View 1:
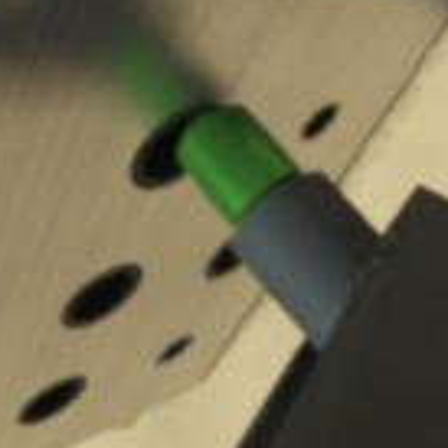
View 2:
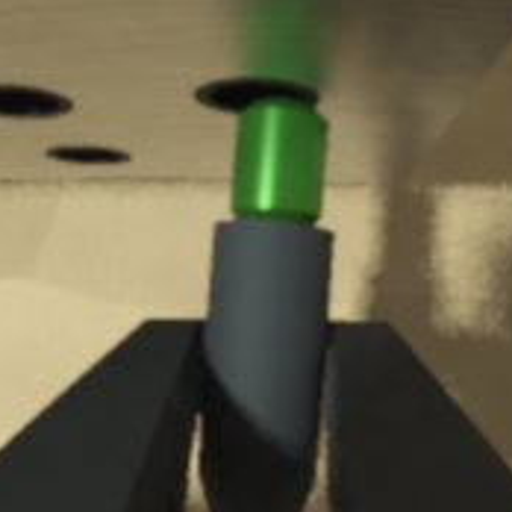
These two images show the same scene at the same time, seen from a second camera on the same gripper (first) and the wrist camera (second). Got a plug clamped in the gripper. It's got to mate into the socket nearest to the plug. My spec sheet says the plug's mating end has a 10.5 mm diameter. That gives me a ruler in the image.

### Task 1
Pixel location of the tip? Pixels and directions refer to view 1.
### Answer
[206, 127]

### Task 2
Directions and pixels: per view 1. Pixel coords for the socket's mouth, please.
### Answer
[179, 147]

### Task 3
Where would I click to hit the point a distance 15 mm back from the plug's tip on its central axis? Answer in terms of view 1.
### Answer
[285, 219]

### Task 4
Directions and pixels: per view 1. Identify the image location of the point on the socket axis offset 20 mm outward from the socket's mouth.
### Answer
[288, 269]

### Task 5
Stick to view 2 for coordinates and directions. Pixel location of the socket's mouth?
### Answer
[256, 98]

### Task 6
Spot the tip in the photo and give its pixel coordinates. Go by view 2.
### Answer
[284, 108]

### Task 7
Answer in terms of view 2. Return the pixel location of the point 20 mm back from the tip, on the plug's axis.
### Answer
[270, 282]

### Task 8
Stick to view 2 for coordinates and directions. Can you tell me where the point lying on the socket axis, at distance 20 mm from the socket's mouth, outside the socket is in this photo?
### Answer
[249, 278]

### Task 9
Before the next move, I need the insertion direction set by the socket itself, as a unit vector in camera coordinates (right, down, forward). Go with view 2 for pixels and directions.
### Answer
[0.03, -1.00, 0.02]

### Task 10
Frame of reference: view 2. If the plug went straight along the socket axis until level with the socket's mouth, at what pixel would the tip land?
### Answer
[284, 105]

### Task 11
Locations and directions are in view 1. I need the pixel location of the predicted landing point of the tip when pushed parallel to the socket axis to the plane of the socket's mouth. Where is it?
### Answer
[205, 126]

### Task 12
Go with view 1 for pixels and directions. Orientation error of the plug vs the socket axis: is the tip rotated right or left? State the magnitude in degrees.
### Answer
right, 2°

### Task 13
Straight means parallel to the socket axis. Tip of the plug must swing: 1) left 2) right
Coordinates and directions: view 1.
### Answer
1

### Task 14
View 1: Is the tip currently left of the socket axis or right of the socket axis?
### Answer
right

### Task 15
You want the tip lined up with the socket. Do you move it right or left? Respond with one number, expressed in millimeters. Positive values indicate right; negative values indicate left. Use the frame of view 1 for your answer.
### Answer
-4.0

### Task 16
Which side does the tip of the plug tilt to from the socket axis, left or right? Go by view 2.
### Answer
right

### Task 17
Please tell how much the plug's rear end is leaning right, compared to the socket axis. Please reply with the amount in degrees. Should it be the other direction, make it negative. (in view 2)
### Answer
-3

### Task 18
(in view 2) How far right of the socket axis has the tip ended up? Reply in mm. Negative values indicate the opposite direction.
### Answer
3.2

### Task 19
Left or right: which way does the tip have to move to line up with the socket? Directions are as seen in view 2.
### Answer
left
